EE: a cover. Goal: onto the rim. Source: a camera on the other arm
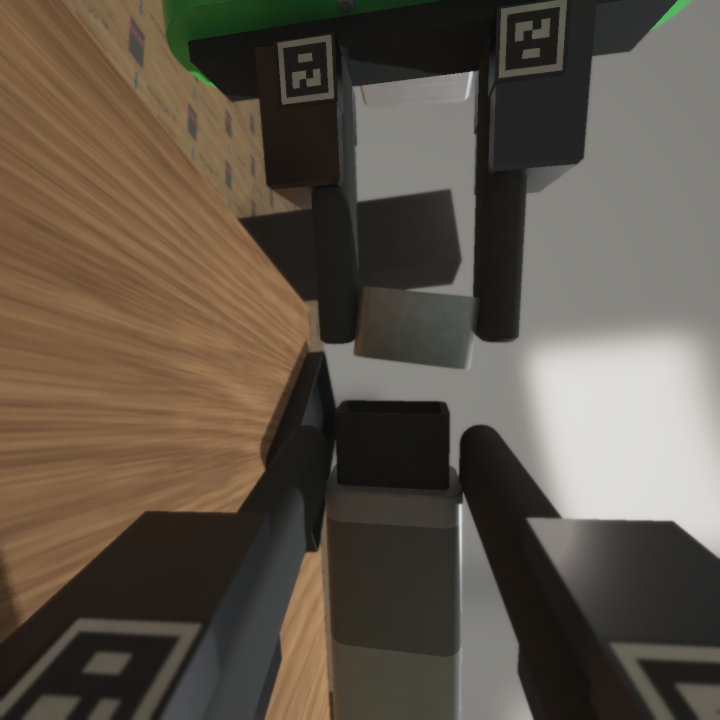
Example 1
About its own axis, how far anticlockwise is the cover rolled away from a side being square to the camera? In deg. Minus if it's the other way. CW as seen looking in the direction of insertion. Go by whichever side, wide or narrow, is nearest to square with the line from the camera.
+1
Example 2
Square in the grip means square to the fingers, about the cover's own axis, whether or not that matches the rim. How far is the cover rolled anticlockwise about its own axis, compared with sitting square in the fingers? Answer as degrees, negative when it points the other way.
+1
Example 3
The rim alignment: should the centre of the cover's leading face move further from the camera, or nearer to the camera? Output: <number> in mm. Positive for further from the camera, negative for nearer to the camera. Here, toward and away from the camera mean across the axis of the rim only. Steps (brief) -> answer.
Leading end at (410, 359), rim at (392, 406)
Gap along the axis ≈ 12.2 mm
Pushed straight on, it lands at (410, 393)
Its miss has a component of 13.0 px further from the camera
Scale that way ≈ 0.78 px/mm
Offset = 13.0 / 0.78 = 16.7 mm
So: -16.7
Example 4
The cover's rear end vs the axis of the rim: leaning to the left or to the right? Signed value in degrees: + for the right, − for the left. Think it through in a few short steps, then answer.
Leading end at (410, 359)
20 mm back along its center line: (417, 301)
If it were straight, that would be at (409, 301)
The difference has a component of 7.7 px to the right
At about 2.98 px/mm, that's 7.7 / 2.98 = 2.6 mm
Its rear end leans asin(2.6 / 20) = 7° that way, so its leading end points to the left
So: +7
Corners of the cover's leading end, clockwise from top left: (350, 356), (359, 349), (462, 362), (472, 371)
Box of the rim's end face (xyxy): [333, 399, 450, 415]
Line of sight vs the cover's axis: 82 deg
